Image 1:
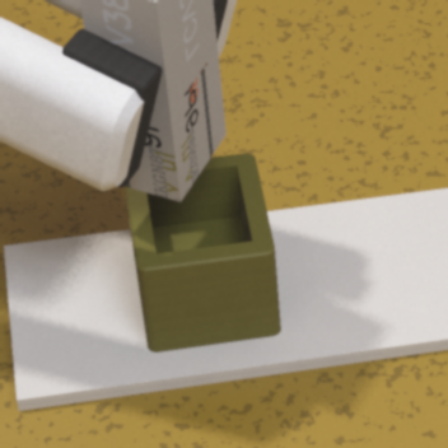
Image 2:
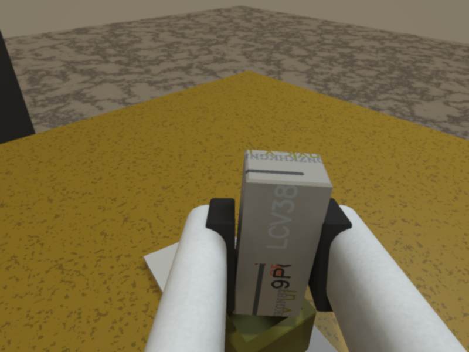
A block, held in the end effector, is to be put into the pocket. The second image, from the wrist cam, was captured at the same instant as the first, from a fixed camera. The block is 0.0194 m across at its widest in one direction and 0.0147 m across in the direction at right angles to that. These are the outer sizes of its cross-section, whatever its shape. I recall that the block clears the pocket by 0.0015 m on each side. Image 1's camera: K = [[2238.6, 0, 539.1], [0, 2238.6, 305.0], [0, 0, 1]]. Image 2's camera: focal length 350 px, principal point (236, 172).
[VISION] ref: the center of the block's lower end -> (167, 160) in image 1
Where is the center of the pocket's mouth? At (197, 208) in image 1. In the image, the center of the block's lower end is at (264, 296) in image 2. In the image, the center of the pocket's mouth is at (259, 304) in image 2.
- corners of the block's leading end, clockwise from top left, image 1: (156, 120), (222, 138), (179, 201), (112, 182)
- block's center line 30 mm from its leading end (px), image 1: (152, 35)
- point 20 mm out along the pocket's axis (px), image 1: (188, 125)
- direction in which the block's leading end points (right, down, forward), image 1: [-0.03, 0.69, 0.73]
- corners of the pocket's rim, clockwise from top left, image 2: (217, 300), (270, 272), (302, 308), (246, 342)
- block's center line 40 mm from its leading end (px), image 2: (281, 190)
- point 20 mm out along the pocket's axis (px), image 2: (262, 263)
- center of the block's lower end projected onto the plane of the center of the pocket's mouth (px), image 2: (262, 317)
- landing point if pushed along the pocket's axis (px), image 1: (173, 204)
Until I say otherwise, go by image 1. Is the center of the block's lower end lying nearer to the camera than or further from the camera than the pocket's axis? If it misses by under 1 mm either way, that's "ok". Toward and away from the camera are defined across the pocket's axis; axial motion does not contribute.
further
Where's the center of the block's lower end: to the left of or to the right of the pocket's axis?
left
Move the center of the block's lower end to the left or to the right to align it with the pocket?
right
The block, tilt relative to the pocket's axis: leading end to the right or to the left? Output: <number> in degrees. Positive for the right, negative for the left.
0
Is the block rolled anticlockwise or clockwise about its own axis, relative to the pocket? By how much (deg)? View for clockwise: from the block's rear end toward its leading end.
clockwise, 32°
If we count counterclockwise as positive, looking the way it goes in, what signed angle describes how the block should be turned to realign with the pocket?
32°
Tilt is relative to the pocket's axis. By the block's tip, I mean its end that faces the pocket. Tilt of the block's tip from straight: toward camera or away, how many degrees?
Away, 4°
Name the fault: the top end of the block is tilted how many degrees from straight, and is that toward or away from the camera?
4 degrees toward the camera
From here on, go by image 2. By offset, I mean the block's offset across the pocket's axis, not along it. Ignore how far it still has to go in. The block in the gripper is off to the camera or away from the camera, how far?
To the camera, 4.7 mm.
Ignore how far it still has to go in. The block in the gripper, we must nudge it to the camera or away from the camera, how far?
Away from the camera, 4.7 mm.
